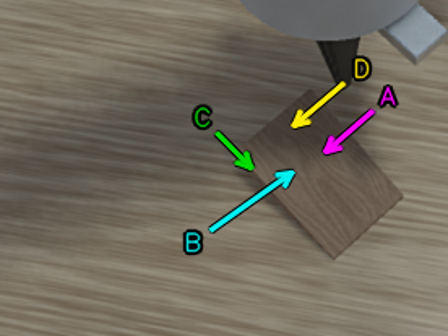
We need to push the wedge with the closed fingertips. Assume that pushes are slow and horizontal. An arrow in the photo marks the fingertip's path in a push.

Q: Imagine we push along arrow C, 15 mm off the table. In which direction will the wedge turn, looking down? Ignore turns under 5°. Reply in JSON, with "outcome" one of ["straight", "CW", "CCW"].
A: {"outcome": "CCW"}
